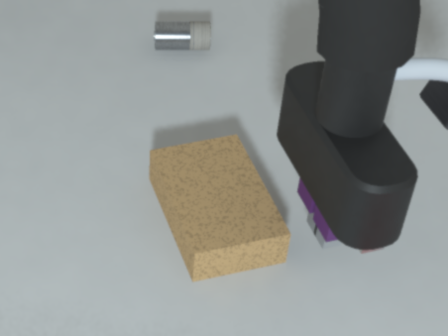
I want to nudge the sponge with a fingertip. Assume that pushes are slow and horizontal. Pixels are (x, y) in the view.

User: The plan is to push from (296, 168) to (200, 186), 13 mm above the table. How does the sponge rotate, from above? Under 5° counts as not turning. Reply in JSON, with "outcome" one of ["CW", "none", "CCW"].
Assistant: {"outcome": "CCW"}
